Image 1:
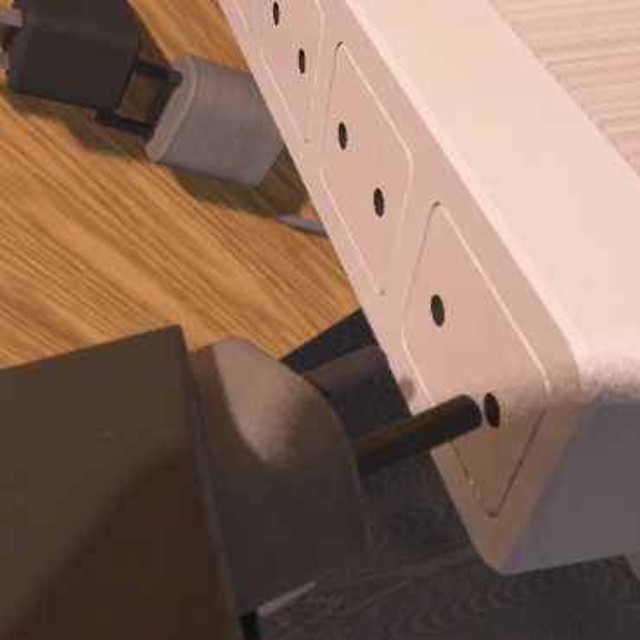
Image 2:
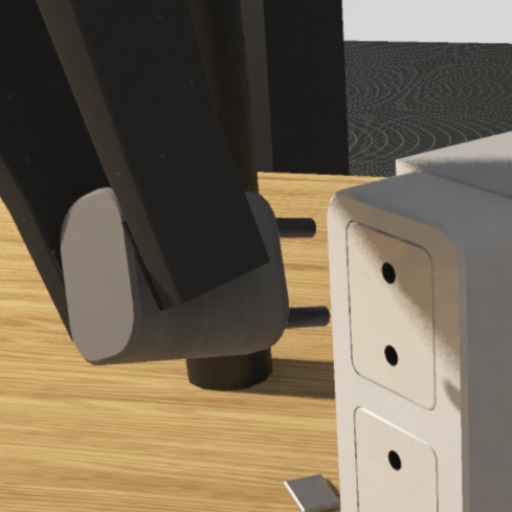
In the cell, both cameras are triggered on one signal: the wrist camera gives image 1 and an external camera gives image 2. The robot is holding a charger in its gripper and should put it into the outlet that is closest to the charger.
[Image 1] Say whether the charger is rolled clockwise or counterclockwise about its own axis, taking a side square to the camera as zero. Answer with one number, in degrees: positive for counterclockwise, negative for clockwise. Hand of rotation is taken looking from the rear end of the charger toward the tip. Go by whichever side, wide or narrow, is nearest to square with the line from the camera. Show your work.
Across its tip, its midline runs from (421, 367) to (426, 396)
Square to the camera, that would run from (416, 366) to (431, 397)
So it's rolled about 32° clockwise
=> -32

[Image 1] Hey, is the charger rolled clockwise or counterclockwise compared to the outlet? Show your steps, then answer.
Across its tip, its midline runs from (421, 367) to (426, 396)
Matched to the outlet, that would run from (426, 371) to (422, 392)
So it's rolled about 26° counterclockwise
=> Counterclockwise

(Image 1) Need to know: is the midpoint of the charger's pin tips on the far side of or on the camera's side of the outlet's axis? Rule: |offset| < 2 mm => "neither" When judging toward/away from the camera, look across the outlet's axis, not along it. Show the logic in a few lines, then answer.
Image 1: tip at (424, 382), outlet at (463, 358)
Image 2: tip at (318, 271), outlet at (389, 314)
Let g be the gap along the axis, d the offset away from image 1's camera, and s the offset downward in image 1
s ≈ 2.4 mm
In image 1 it looks 5.0 mm out along the axis: 0.91 g + 0.41 d = 5.0
In image 2 it looks -13.4 mm across the axis (down is positive): 0.91 d - 0.42 s = -13.4
Solving: g = 11.6 mm, d = -13.6 mm
=> Camera's side

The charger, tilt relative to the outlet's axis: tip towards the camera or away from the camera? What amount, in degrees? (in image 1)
Away, 6°
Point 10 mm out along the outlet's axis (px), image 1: (394, 368)
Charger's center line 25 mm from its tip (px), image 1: (246, 460)
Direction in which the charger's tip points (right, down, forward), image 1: [0.91, -0.36, 0.21]
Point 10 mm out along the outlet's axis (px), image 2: (352, 327)
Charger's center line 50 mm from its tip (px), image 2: (114, 276)
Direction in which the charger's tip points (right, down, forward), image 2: [0.71, 0.00, 0.71]
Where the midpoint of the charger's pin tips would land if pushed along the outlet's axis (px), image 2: (361, 258)
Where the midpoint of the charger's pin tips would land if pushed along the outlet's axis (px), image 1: (512, 368)
